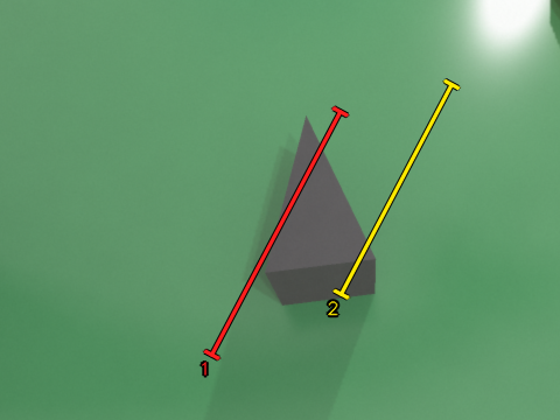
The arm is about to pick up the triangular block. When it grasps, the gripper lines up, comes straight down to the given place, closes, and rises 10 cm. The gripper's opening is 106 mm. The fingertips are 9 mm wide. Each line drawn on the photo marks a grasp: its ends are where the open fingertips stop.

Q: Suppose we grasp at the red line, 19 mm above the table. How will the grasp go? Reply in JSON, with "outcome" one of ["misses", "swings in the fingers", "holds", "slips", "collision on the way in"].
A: {"outcome": "holds"}
